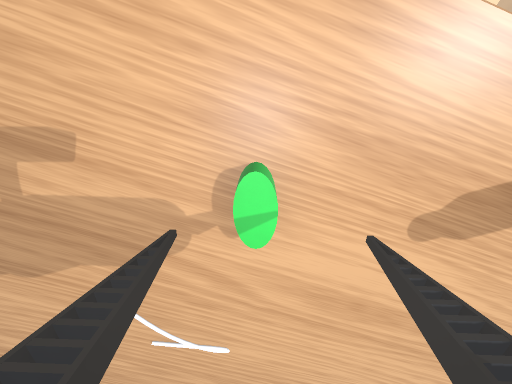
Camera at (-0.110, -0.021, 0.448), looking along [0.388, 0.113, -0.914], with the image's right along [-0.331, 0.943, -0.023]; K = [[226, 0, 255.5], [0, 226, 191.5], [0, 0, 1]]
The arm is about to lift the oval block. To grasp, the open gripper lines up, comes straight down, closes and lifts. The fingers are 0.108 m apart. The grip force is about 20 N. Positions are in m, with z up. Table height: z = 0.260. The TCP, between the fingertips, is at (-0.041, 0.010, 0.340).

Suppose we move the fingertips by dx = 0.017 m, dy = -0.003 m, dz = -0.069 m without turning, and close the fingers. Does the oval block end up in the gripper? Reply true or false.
true

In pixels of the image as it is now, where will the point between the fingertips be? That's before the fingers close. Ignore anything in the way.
(258, 203)
